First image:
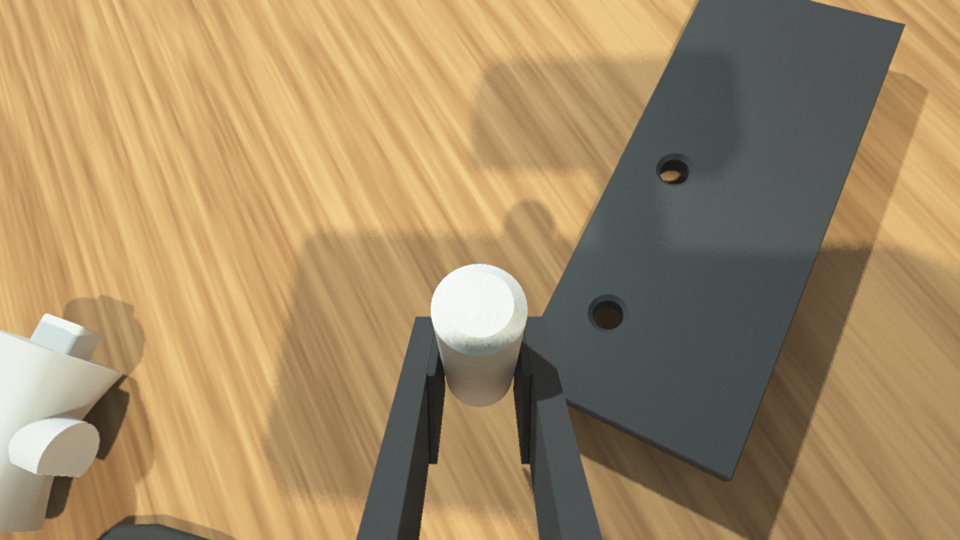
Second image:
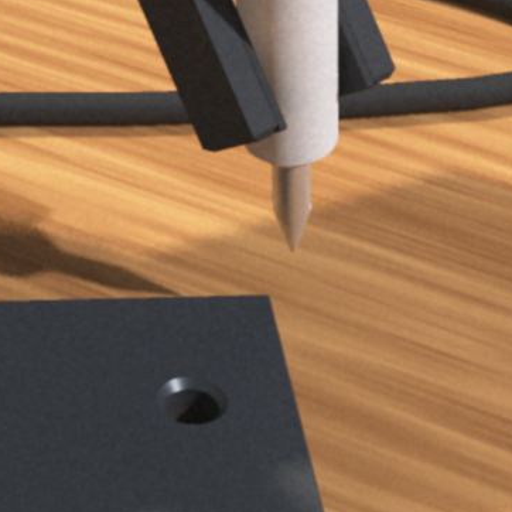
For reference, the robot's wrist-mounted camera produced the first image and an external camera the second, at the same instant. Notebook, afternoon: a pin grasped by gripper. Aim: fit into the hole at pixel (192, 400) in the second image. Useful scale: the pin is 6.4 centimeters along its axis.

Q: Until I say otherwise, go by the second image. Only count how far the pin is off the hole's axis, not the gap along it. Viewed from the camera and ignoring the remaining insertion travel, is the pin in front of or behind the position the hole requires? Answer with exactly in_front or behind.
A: behind

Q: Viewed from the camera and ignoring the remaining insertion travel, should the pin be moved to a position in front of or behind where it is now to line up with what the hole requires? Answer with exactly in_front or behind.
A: in_front

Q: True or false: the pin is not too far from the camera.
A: False

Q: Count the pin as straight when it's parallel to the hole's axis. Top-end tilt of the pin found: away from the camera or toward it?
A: The top end is tilted 6° toward the camera.

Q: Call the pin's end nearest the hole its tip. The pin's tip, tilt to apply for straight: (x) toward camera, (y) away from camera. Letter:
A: x

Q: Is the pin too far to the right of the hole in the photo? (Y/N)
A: Y

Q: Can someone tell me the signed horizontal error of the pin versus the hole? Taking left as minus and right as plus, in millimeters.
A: +11.9 mm

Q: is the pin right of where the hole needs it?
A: yes

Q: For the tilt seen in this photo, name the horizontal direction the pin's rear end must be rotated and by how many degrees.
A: Right, 6°
